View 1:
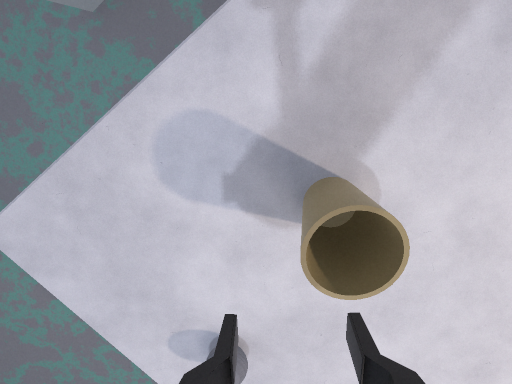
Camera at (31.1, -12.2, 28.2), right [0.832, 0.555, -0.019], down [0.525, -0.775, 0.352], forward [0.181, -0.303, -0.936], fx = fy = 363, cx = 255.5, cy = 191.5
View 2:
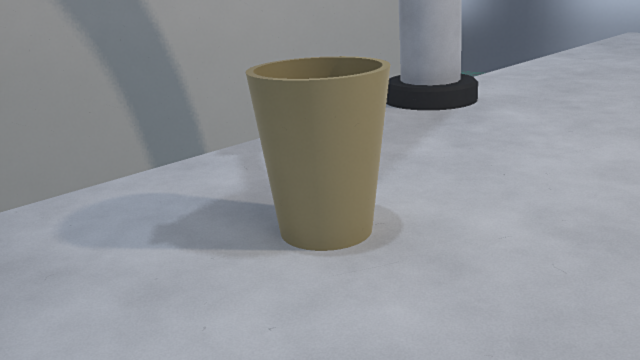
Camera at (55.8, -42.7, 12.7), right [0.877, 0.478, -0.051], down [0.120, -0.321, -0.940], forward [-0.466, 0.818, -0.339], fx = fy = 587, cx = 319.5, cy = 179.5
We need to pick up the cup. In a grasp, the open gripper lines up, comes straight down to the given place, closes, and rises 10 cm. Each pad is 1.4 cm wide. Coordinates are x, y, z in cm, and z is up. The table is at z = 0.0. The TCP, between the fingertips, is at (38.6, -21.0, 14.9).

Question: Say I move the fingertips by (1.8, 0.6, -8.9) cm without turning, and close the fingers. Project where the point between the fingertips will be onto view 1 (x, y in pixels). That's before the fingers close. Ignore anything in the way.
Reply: (309, 241)

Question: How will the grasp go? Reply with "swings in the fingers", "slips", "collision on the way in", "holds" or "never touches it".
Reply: holds

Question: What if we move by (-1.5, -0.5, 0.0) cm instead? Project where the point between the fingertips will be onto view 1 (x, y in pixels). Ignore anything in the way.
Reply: (257, 318)

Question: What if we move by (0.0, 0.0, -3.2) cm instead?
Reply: (287, 284)

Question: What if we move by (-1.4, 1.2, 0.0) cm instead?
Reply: (281, 293)

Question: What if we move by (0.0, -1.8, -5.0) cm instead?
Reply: (268, 287)
